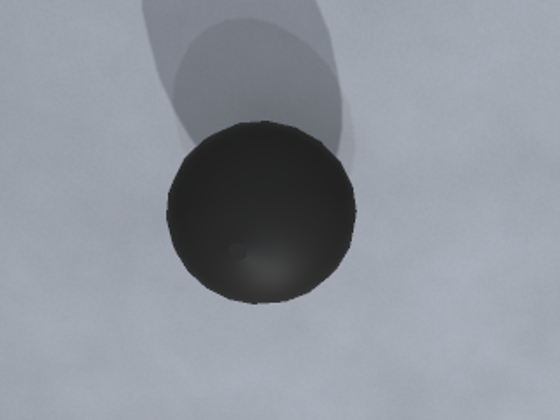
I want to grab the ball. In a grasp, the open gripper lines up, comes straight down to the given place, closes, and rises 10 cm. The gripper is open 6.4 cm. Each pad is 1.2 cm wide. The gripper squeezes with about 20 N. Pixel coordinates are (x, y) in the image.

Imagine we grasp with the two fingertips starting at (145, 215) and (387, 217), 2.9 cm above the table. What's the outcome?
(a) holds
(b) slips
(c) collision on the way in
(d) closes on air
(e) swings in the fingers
a
